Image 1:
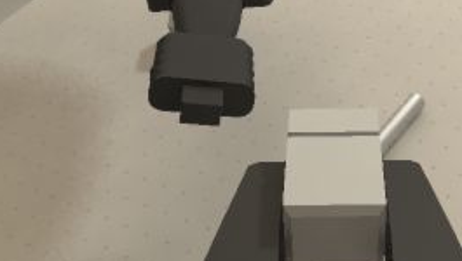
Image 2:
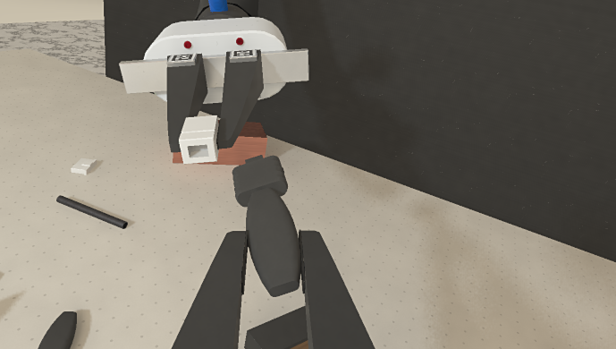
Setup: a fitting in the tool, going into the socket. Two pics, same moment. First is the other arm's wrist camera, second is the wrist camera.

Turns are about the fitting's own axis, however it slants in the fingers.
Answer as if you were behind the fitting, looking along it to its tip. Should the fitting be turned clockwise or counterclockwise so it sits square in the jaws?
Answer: Clockwise
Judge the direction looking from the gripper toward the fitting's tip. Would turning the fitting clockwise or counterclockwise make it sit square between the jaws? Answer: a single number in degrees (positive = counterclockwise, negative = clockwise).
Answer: -15
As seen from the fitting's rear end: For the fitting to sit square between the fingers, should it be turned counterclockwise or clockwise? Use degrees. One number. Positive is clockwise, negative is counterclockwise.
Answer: +15
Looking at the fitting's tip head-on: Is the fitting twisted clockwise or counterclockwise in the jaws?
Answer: Clockwise
